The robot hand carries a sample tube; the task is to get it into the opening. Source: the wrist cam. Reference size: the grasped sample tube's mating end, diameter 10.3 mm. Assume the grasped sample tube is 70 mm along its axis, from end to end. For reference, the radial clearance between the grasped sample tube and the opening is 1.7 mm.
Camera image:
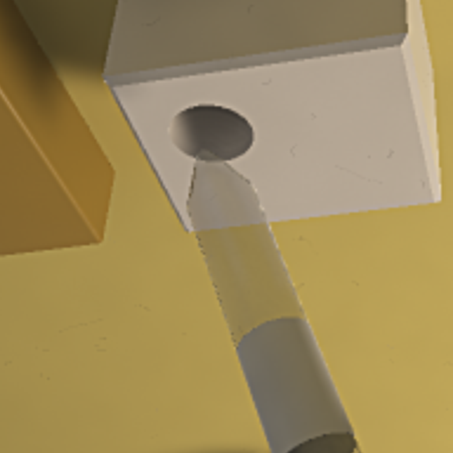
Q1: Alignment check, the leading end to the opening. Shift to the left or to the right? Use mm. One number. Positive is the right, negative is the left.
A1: 0.7
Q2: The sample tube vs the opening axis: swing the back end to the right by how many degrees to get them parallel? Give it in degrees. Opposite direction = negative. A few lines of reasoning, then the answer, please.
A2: Leading end at (204, 155)
30 mm back along its center line: (263, 312)
If it were straight, that would be at (185, 325)
The difference has a component of 76.5 px to the right
At about 7.49 px/mm, that's 76.5 / 7.49 = 10.2 mm
Its back end leans asin(10.2 / 30) = 20° that way, so its leading end points to the left
Answer: -20
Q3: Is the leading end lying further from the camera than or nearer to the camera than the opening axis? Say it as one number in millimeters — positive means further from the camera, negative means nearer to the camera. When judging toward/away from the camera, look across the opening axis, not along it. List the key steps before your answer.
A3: Leading end at (204, 155), opening at (211, 134)
Gap along the axis ≈ 10.5 mm
Pushed straight in, it lands at (210, 105)
Its miss has a component of 28.8 px nearer to the camera
Scale that way ≈ 4.22 px/mm
Offset = 28.8 / 4.22 = 6.8 mm
Answer: -6.8
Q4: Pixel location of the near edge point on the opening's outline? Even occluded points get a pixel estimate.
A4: (214, 105)
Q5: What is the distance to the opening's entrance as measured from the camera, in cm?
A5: 17.2 cm
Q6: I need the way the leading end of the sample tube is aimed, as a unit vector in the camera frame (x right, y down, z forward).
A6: [-0.35, -0.74, 0.58]
